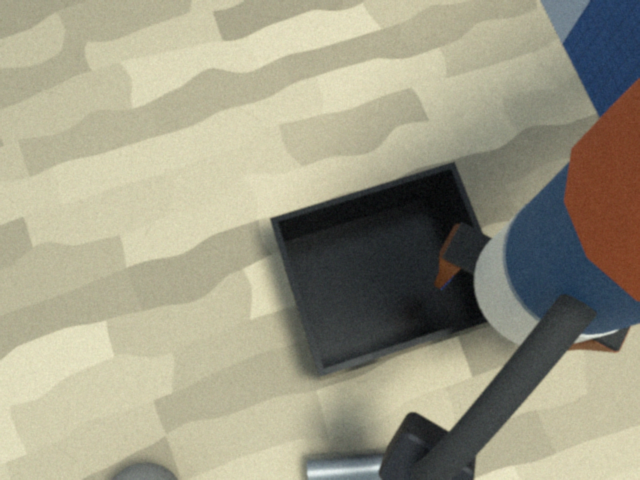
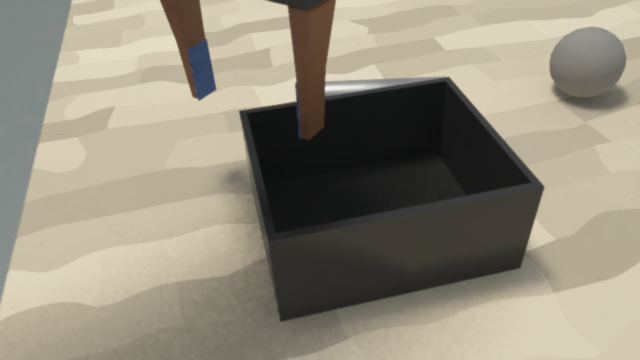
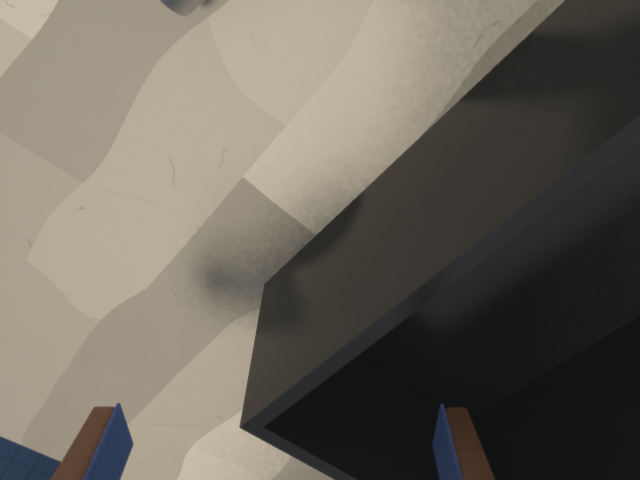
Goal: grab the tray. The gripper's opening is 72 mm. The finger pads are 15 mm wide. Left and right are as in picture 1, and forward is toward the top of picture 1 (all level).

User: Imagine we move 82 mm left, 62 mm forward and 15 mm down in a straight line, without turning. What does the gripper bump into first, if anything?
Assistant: The tray
